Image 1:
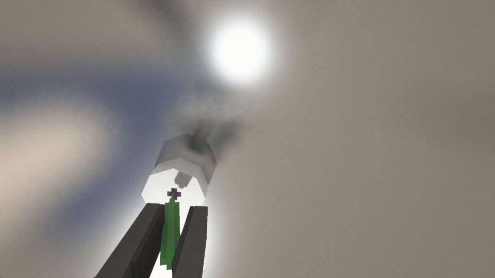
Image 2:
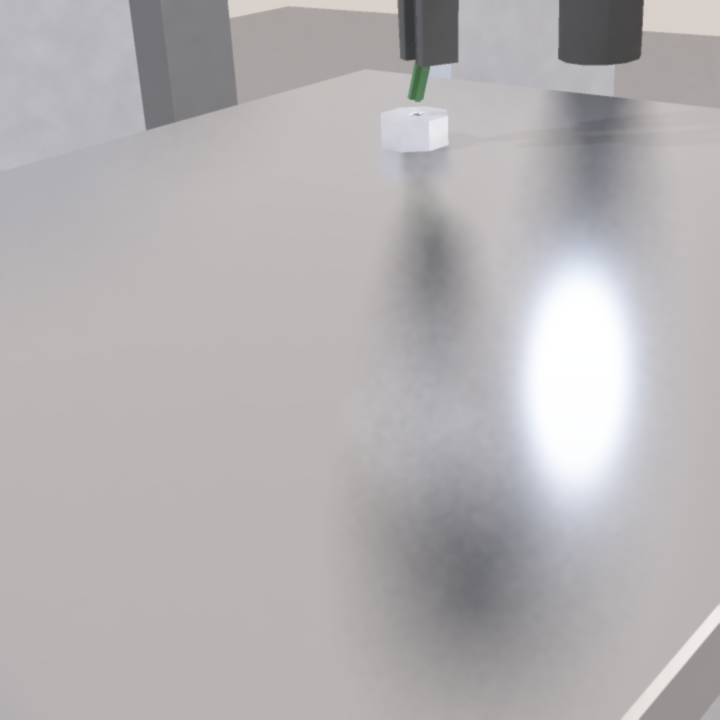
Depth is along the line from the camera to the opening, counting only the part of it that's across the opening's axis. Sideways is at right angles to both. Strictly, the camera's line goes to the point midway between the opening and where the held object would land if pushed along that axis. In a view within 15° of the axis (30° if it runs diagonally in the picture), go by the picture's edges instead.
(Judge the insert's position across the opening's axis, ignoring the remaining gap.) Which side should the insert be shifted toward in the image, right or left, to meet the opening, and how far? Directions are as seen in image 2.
Right, 1.0 mm

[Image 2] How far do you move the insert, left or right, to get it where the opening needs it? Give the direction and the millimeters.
1.0 mm right

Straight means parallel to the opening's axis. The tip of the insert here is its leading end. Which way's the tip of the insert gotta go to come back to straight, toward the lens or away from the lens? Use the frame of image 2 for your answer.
Toward

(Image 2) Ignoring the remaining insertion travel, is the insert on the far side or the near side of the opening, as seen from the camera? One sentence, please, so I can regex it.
It is on the near side.

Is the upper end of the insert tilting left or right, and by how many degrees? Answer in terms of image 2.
Right, 13 degrees

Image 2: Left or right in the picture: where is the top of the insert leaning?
Right
